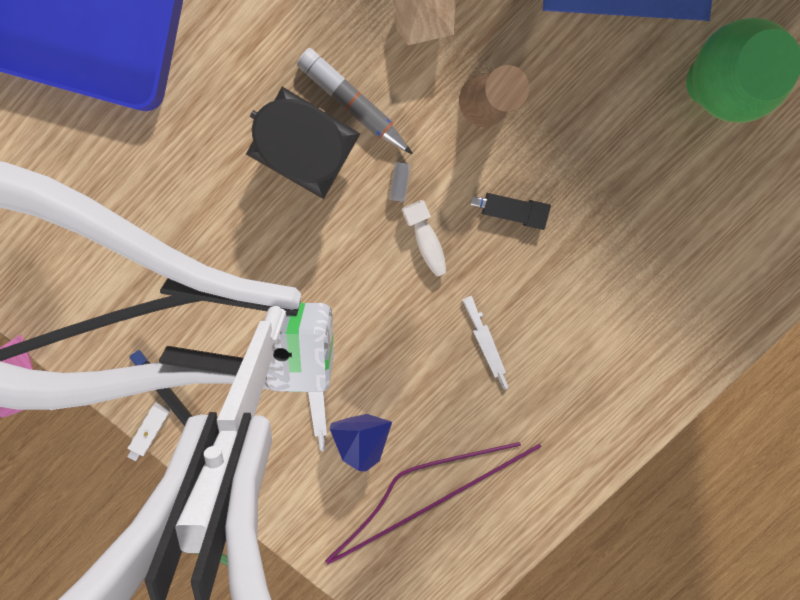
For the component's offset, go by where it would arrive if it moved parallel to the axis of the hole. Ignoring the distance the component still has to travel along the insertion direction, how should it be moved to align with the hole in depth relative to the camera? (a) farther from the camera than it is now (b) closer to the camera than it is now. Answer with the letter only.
a

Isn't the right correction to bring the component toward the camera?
No

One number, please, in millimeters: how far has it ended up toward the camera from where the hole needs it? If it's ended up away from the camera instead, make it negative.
+14.8 mm

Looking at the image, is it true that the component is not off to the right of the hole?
Yes

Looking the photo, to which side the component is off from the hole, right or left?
Left

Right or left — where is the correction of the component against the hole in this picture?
Right
